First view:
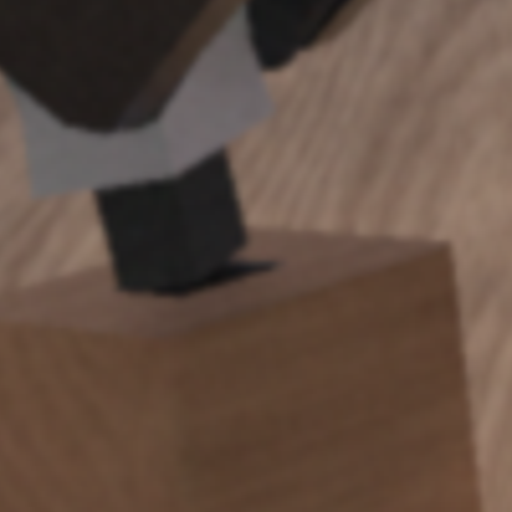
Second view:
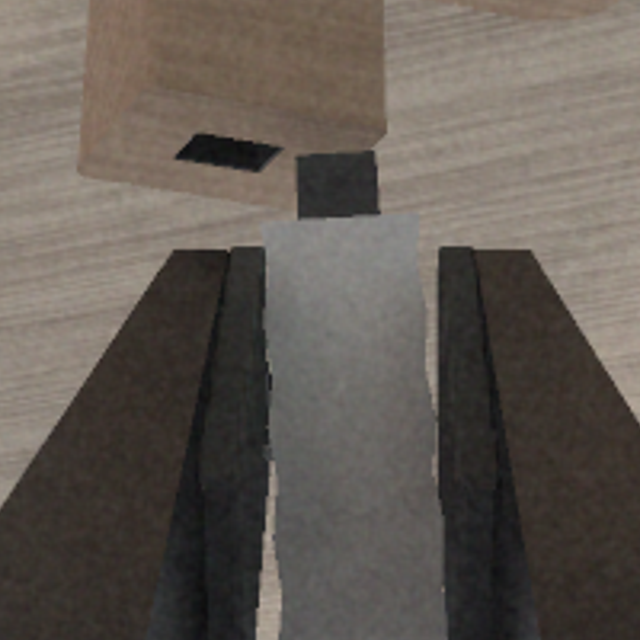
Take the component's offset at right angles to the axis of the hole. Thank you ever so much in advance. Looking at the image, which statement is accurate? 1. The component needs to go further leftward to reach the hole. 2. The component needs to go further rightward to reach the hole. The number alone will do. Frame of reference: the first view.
2
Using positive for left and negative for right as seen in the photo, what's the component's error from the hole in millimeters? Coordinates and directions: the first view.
+1 mm
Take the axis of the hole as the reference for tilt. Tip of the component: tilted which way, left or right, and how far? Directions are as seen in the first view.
6° to the right
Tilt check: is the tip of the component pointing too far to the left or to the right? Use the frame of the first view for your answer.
right
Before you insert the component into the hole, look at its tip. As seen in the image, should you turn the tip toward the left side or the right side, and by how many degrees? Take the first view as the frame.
The left side, 6 degrees
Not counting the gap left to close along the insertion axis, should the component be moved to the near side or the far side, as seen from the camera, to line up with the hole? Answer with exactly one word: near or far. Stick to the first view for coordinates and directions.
far
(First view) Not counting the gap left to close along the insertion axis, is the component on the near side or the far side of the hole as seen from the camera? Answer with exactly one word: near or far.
near
